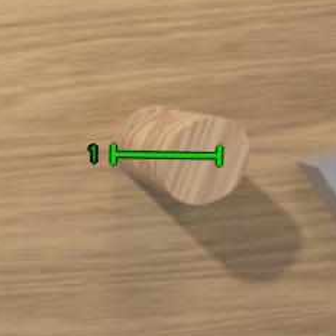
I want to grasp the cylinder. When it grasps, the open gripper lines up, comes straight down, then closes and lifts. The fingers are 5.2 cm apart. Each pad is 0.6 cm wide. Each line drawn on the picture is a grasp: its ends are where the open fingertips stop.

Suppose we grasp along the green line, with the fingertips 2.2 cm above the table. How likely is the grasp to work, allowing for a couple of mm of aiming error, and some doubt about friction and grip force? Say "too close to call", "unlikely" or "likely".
likely
